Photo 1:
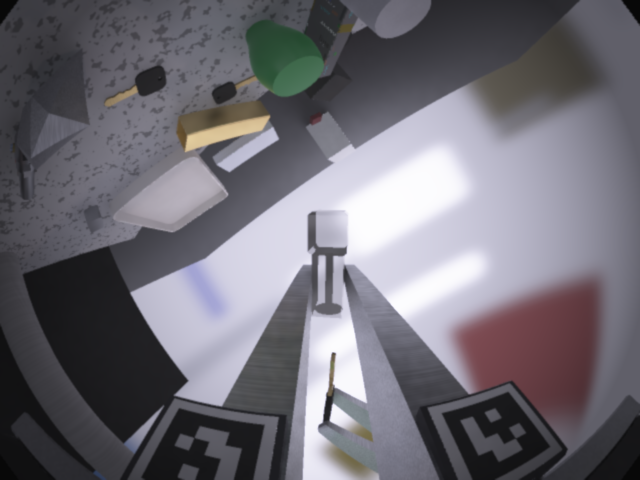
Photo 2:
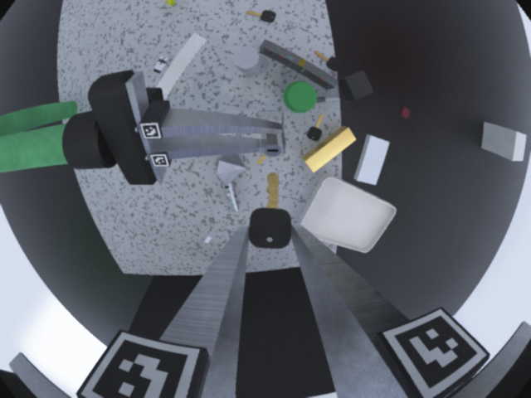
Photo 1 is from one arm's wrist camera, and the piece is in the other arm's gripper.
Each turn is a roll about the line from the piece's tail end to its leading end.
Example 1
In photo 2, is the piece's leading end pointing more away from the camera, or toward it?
Away
